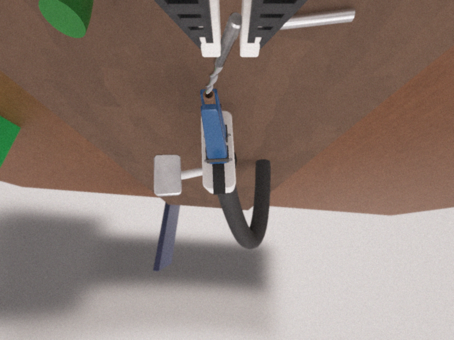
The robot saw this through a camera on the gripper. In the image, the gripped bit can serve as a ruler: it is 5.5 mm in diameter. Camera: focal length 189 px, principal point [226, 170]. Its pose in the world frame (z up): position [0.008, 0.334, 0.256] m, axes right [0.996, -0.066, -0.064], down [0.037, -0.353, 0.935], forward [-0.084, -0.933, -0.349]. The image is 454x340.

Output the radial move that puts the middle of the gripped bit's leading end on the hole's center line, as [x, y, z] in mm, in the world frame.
[0.0, 0.2, -1.6]

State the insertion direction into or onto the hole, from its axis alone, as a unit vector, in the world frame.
[-0.06, -0.99, -0.15]

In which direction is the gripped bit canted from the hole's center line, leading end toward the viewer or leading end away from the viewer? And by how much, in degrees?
16° away

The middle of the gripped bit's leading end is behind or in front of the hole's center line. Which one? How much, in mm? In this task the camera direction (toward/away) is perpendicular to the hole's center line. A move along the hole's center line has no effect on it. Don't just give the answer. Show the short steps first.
Leading end at [207, 90], hole at [208, 94]
Gap along the axis ≈ 7.1 mm
Pushed straight in, it lands at [208, 96]
Its miss has a component of 2.1 px toward the viewer
Scale that way ≈ 1.27 px/mm
Offset = 2.1 / 1.27 = 1.7 mm
Answer: 1.7 mm in front

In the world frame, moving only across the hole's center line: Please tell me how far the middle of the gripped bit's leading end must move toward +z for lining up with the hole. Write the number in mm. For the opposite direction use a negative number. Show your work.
Move to the right ≈ 0.4 mm, along [0.97, -0.03, -0.24]
Move away from the viewer ≈ 1.6 mm, along [-0.23, 0.16, -0.96]
z: 0.4 × -0.24 + 1.6 × -0.96 = -1.6 mm
Answer: -1.6

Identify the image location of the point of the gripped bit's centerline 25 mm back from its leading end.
[215, 71]

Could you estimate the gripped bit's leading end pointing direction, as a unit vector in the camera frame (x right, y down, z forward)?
[-0.26, -0.02, 0.96]

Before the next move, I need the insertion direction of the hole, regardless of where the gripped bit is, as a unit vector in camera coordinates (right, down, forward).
[0.01, 0.21, 0.98]
